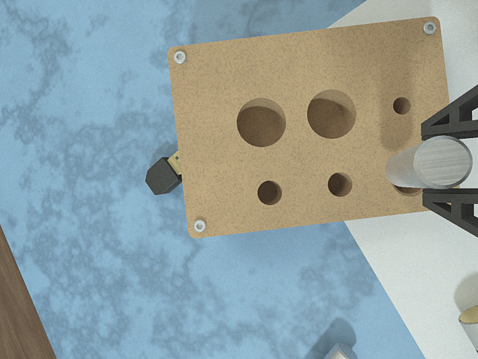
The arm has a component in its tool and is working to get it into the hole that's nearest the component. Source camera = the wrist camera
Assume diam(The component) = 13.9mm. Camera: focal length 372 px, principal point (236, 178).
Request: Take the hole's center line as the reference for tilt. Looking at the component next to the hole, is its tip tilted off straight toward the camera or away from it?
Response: Its tip is tilted off away from the camera.

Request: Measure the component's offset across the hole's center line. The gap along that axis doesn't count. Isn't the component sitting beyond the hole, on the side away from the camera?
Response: No

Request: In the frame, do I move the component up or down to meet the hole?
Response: down
